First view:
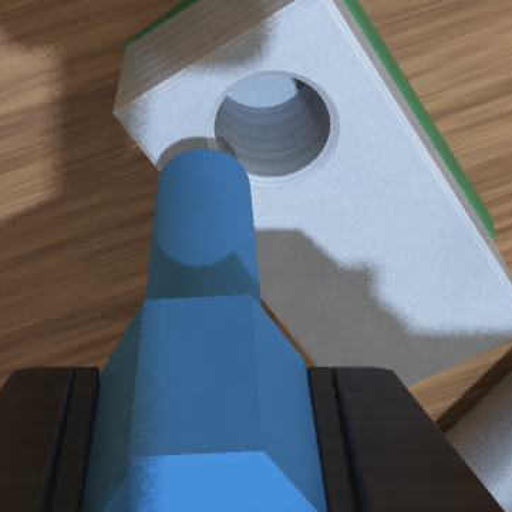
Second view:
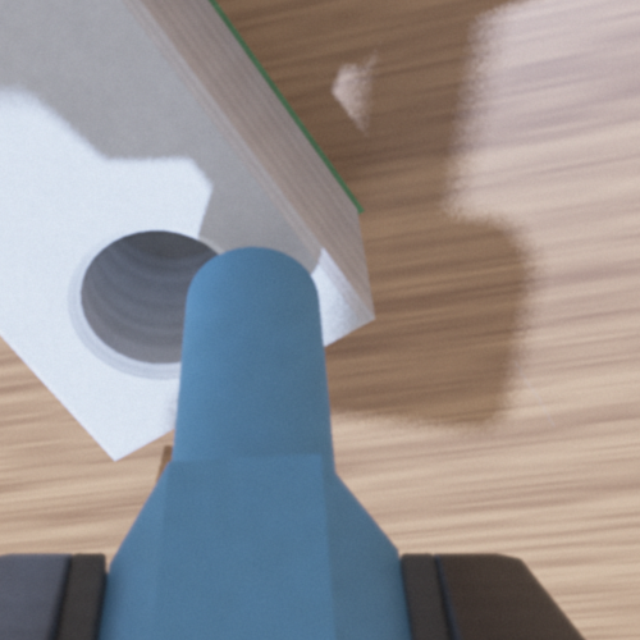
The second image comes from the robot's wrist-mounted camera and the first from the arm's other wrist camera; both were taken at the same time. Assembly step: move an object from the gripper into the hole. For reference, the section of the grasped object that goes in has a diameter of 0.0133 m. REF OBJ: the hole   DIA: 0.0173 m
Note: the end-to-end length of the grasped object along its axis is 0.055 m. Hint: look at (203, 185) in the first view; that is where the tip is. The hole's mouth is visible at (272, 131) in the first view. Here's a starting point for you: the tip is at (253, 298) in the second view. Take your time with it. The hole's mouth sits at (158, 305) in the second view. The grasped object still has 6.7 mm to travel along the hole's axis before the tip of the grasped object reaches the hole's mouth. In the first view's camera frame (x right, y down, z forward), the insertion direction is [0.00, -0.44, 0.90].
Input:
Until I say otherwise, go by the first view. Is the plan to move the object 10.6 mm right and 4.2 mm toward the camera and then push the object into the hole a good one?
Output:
Yes. It's already straight, so go ahead.
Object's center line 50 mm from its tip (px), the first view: (203, 485)
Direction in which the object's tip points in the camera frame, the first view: [0.00, -0.44, 0.90]
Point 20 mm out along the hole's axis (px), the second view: (143, 421)
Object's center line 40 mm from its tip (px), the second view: (253, 602)
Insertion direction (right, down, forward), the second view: [0.00, -0.44, 0.90]
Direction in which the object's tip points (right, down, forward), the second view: [0.00, -0.44, 0.90]
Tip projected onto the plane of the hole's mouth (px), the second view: (253, 264)
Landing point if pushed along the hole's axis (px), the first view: (203, 161)
